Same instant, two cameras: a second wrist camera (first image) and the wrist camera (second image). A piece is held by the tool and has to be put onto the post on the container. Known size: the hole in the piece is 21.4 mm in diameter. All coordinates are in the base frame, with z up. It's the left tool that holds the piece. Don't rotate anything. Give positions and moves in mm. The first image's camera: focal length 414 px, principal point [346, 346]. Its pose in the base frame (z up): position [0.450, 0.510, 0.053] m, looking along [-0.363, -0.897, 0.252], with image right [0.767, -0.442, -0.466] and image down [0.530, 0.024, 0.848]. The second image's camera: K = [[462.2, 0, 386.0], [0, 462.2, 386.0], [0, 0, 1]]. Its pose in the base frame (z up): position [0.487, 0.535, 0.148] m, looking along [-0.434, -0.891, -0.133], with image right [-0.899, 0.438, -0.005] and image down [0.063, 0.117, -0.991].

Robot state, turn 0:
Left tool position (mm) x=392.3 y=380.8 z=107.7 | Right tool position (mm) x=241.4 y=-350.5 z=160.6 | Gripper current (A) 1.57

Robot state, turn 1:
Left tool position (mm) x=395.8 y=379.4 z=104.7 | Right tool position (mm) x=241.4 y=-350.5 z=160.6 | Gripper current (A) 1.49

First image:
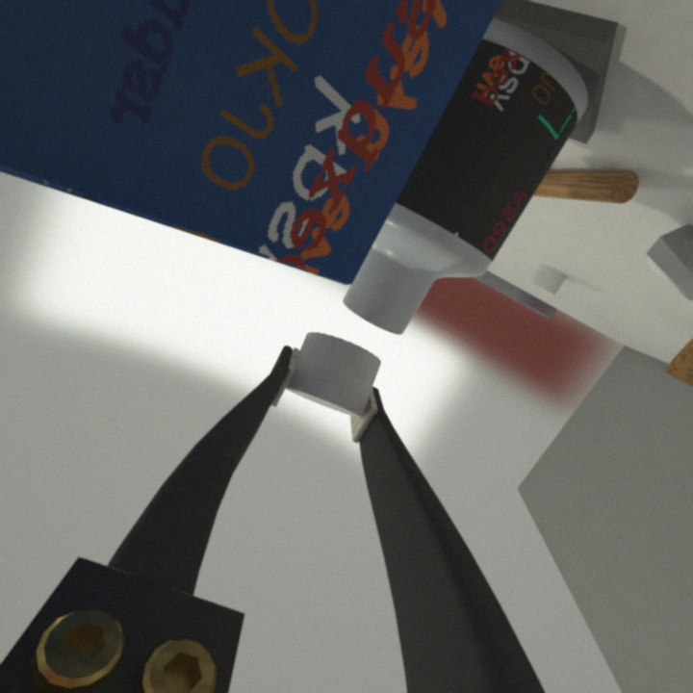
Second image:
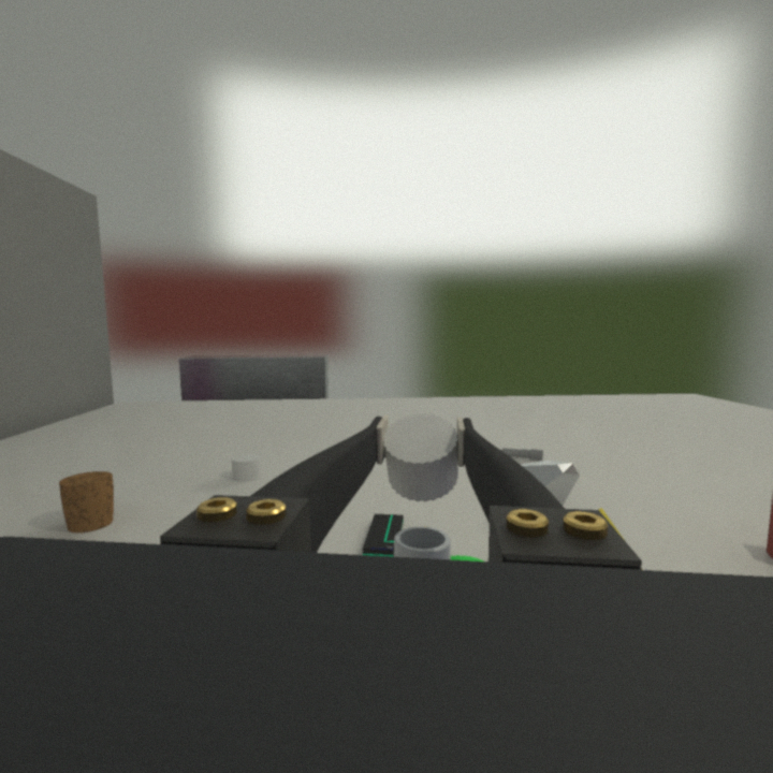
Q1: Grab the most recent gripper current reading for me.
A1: 1.49 A

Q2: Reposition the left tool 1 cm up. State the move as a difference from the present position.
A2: x=0.0 y=0.0 z=10.0

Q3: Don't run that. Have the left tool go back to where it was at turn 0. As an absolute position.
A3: x=392.3 y=380.8 z=107.7
